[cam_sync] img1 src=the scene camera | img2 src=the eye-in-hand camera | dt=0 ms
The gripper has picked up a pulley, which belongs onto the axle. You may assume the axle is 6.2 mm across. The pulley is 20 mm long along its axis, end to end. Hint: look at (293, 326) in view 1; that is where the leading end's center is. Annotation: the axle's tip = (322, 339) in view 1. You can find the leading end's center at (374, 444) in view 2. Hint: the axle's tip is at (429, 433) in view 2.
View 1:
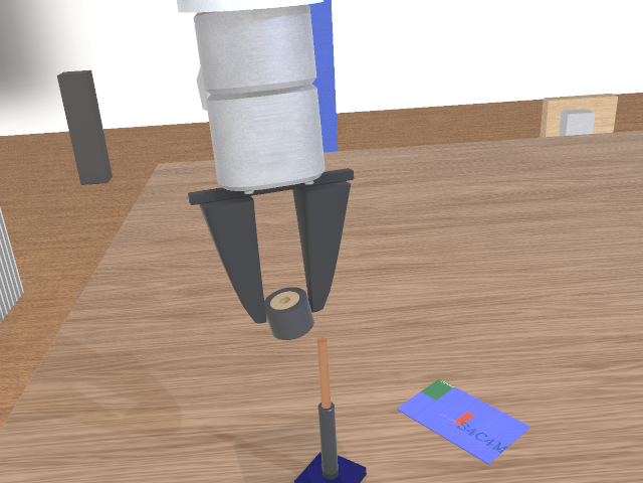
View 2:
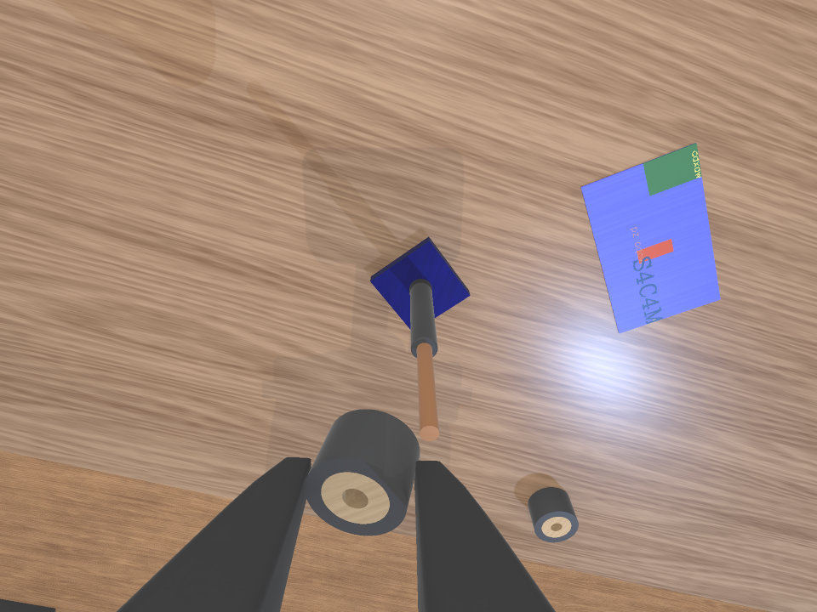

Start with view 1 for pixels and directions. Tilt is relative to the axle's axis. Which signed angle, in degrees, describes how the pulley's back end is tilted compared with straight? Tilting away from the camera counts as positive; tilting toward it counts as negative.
-4.3°

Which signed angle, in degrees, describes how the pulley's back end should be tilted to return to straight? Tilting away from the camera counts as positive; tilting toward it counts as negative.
+4.3°

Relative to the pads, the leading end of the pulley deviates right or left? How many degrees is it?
Right, 11.2°

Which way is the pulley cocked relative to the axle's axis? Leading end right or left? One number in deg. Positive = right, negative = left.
10.4

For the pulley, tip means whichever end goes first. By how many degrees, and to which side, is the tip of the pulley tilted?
10.4° to the right
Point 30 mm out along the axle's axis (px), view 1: (319, 297)
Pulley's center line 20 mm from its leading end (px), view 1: (284, 300)
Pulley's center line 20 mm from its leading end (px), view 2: (355, 498)
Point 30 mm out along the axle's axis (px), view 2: (434, 509)
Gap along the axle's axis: 10.9 mm
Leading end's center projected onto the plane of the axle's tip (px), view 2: (376, 420)
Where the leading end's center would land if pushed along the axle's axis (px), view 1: (294, 341)

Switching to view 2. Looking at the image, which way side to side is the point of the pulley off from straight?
Right

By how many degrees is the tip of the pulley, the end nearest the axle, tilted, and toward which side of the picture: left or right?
11.2° to the right
